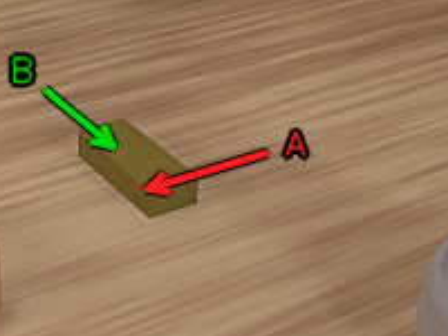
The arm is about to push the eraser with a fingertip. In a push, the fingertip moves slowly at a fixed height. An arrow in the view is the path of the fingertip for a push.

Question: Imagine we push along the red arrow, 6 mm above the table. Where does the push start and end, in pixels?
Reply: From (265, 153) to (148, 188)

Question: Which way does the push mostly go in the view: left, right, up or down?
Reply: left

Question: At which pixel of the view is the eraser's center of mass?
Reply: (135, 165)

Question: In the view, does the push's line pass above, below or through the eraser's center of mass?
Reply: Below it

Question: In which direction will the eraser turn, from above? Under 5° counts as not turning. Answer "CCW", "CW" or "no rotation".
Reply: CW
